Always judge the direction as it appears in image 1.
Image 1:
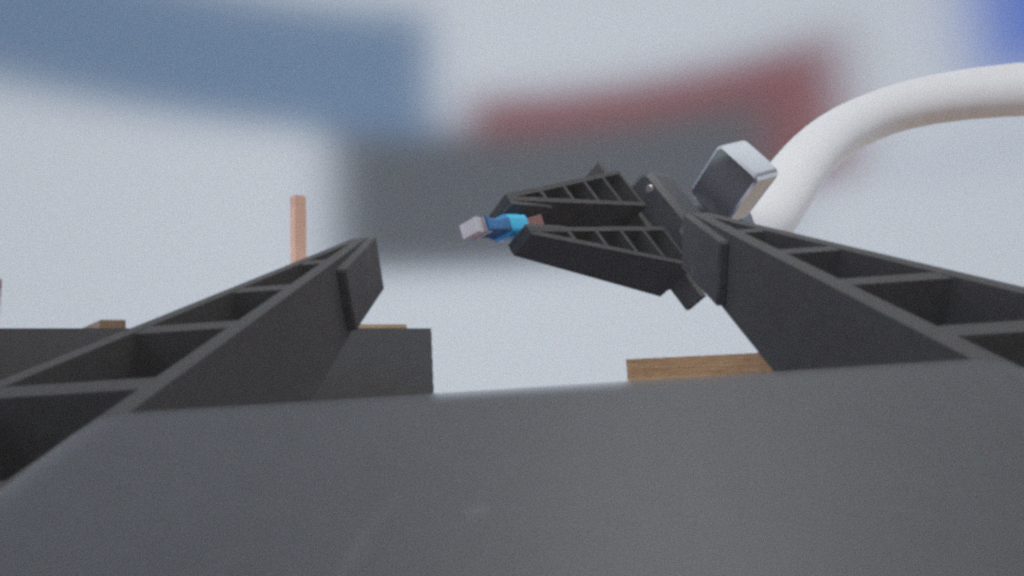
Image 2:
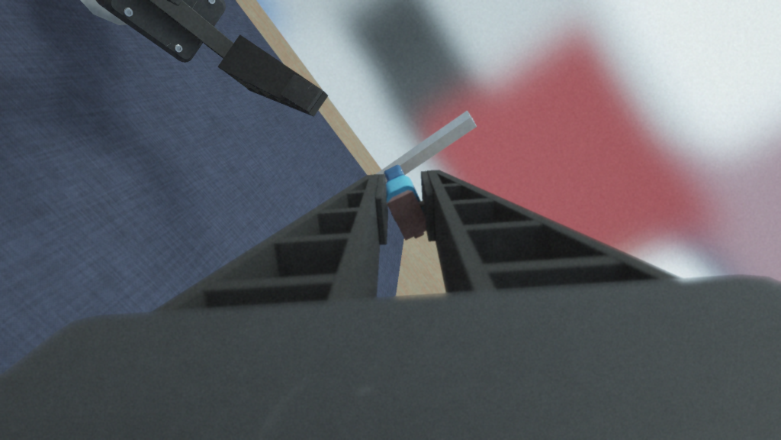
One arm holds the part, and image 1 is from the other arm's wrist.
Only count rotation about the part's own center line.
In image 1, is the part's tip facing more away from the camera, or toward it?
Toward
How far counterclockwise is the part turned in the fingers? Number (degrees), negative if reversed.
-21
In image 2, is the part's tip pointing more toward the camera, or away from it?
Away
